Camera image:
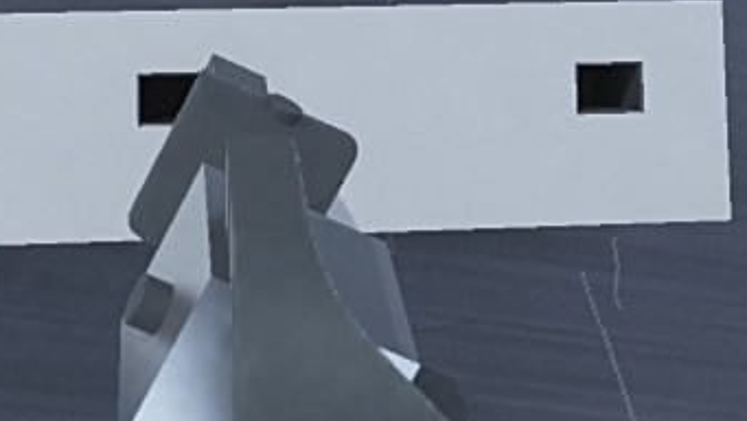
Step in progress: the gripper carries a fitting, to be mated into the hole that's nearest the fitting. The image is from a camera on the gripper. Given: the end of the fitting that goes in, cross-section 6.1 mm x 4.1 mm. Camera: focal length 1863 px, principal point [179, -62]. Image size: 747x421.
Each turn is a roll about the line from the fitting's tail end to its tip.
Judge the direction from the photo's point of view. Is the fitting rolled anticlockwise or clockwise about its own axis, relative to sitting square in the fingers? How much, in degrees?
26° clockwise

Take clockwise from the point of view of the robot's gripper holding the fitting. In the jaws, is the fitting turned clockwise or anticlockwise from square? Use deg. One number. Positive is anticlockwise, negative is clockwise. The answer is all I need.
-26
